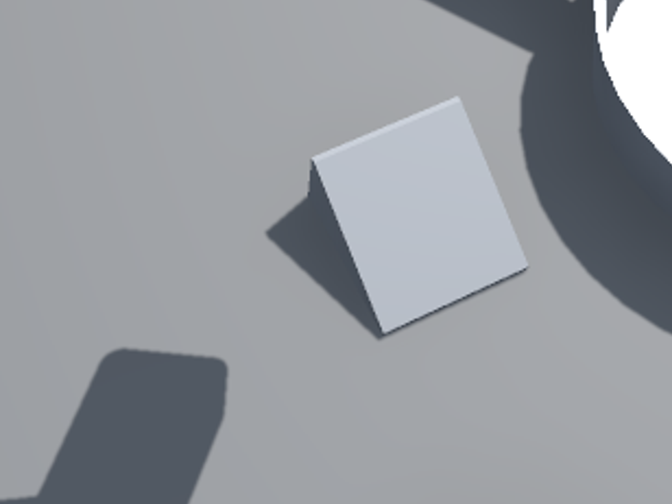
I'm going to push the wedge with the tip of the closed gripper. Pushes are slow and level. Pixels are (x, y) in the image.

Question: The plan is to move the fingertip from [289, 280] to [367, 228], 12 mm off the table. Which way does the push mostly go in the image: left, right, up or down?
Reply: right

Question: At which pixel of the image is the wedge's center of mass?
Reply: [408, 200]

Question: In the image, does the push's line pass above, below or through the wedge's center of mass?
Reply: Through it

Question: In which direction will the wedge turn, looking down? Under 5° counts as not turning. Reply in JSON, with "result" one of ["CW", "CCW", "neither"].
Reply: {"result": "neither"}
